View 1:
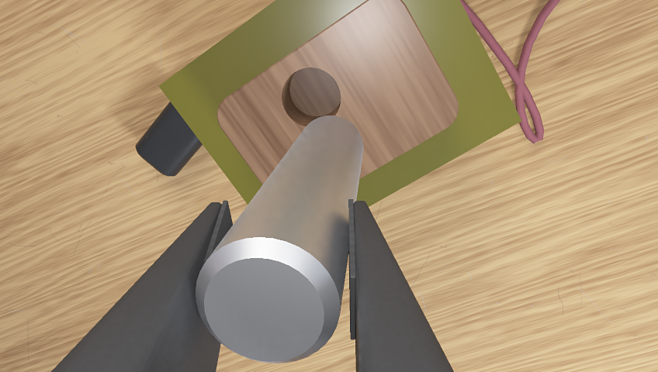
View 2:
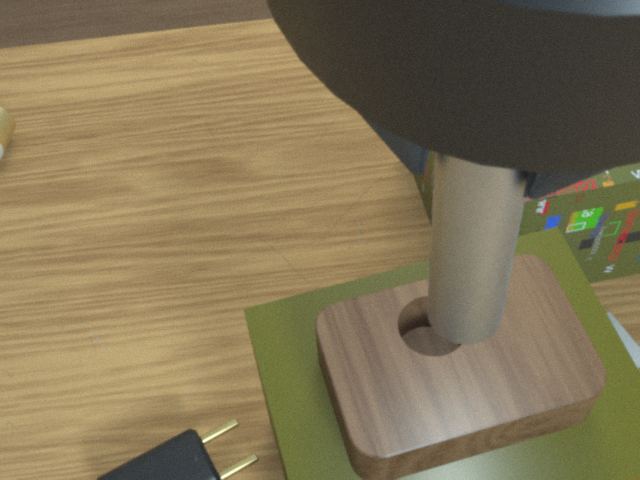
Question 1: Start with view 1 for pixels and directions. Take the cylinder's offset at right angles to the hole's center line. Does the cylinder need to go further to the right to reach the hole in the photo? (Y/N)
N
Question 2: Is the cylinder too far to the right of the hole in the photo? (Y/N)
Y
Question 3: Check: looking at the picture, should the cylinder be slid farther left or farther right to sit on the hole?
Farther left
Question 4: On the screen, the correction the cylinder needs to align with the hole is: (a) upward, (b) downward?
(a) upward
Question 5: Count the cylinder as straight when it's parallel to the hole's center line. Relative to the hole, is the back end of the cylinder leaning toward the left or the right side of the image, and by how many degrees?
Toward the left side, 2 degrees
